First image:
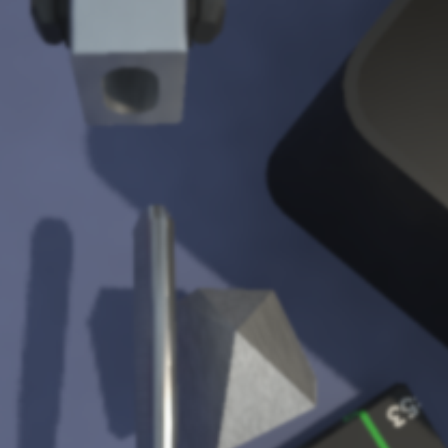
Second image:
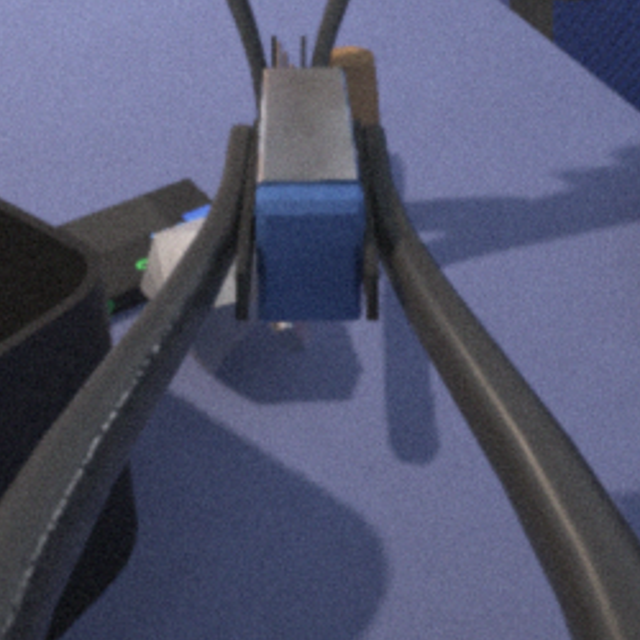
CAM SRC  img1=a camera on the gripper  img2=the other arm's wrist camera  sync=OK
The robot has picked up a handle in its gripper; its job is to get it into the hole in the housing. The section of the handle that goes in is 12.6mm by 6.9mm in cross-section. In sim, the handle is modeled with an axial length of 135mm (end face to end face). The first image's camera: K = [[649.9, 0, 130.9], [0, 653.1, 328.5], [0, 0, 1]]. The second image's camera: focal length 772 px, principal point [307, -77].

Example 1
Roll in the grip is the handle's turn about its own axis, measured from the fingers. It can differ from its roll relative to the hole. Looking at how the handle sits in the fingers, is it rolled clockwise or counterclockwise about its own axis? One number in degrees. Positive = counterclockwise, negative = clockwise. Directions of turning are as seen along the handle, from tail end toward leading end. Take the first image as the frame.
-28

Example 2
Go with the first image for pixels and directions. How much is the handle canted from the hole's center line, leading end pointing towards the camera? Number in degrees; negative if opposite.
0

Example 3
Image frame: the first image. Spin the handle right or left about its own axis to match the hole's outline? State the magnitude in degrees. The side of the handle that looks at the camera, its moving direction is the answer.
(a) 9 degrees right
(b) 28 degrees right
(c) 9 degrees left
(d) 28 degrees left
d

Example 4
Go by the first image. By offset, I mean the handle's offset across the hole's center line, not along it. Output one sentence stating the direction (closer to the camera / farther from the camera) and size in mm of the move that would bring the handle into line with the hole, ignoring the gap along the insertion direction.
Move it 54.8 mm closer to the camera.

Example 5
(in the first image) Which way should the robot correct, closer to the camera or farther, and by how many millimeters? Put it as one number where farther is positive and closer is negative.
-54.8 mm

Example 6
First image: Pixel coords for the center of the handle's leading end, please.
[153, 210]

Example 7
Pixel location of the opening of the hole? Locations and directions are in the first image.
[130, 92]

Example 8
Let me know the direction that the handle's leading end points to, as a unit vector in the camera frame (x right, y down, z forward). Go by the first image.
[-0.01, -0.99, 0.13]

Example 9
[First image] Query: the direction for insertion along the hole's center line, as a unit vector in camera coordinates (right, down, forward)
[-0.01, -0.99, 0.13]

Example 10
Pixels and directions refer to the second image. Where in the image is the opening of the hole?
[304, 116]

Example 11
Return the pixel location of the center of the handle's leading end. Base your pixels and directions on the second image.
[290, 340]

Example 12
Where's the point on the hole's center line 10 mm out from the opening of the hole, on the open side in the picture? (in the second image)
[303, 91]

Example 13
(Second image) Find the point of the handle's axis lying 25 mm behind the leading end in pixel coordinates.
[289, 260]

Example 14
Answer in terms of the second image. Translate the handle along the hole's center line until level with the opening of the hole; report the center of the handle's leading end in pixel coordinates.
[290, 341]

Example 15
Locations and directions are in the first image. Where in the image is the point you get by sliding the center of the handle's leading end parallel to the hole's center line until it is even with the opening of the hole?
[153, 209]
